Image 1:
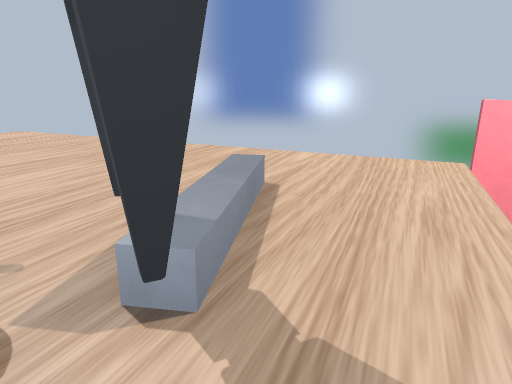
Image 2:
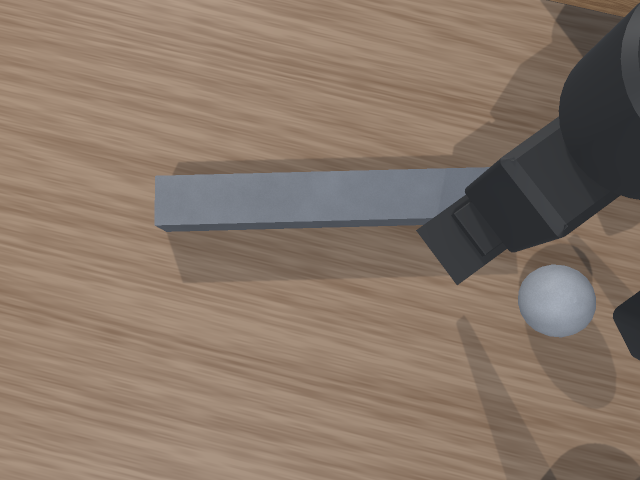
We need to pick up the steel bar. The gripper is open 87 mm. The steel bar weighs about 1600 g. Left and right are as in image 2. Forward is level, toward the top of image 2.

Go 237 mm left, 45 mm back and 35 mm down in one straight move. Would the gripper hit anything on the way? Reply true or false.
true
